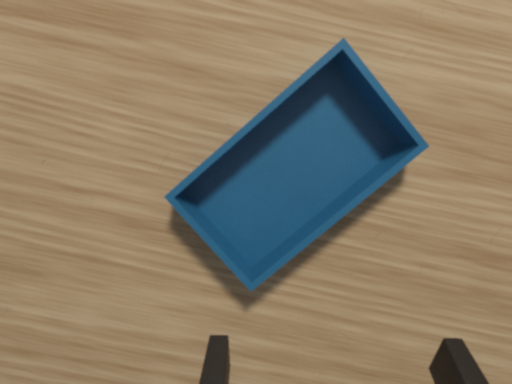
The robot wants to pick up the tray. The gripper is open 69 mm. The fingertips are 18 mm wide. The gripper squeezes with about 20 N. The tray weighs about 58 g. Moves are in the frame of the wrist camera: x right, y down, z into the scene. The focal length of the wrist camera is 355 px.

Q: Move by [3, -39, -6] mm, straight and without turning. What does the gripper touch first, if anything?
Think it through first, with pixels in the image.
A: Path of the gripper's tip: [332, 352] to [346, 239]
Height above the table: 110 mm to 110 mm
Nothing is in the way.
Answer: Nothing

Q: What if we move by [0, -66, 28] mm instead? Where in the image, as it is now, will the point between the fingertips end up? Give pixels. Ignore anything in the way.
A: [317, 162]

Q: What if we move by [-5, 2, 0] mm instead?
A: [315, 357]

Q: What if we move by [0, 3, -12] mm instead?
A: [340, 380]

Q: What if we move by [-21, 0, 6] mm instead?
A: [269, 345]
